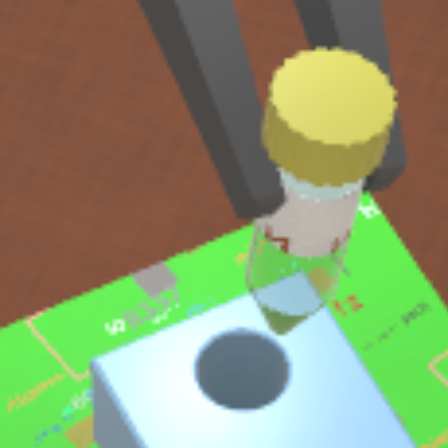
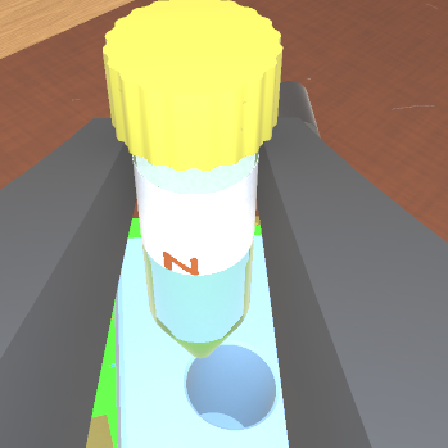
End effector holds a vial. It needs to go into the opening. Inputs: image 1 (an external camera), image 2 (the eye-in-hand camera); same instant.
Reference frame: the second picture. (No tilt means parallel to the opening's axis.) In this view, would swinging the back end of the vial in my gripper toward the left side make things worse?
Yes

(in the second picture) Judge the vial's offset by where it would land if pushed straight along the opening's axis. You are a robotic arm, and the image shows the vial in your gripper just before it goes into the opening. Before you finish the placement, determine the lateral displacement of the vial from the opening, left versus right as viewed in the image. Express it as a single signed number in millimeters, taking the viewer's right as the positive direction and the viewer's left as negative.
-8.0 mm

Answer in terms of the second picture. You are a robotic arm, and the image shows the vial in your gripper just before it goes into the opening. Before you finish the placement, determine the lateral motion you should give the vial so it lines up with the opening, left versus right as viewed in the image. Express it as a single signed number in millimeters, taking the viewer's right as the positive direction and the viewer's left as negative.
+8.0 mm

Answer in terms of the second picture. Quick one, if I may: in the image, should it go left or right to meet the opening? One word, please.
right
